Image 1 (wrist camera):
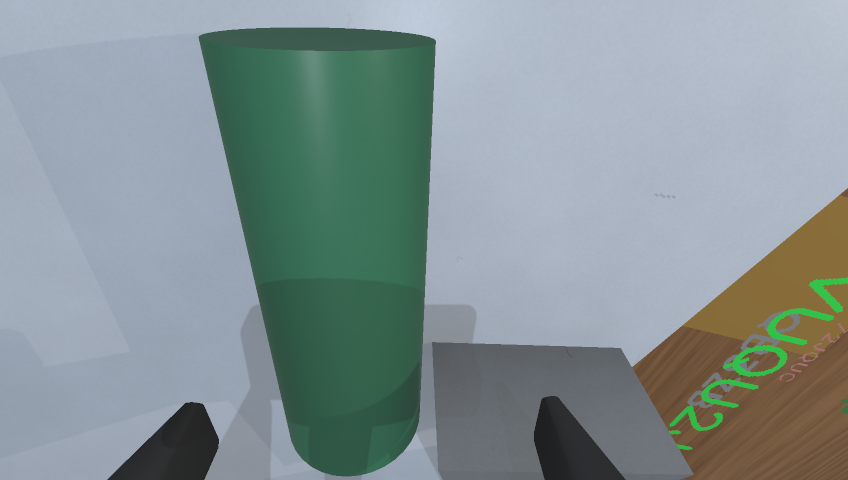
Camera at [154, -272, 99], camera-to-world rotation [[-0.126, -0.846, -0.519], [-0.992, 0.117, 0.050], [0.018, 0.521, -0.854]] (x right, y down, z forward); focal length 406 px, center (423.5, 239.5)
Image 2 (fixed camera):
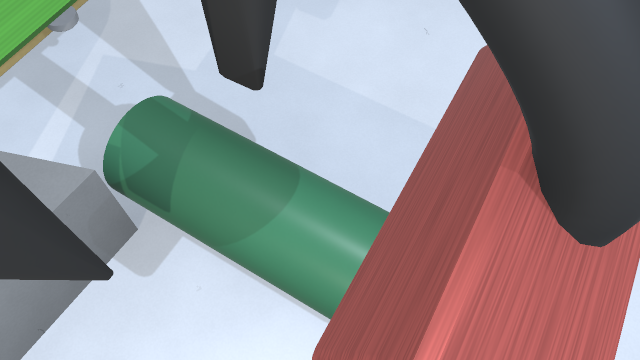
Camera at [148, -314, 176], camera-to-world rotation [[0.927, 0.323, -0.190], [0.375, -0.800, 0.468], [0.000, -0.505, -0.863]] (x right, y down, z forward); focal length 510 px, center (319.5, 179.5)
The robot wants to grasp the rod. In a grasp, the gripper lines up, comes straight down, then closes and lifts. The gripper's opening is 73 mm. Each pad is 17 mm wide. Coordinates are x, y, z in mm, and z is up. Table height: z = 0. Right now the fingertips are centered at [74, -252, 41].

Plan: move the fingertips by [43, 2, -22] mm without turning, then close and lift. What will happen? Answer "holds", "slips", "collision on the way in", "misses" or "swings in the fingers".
holds
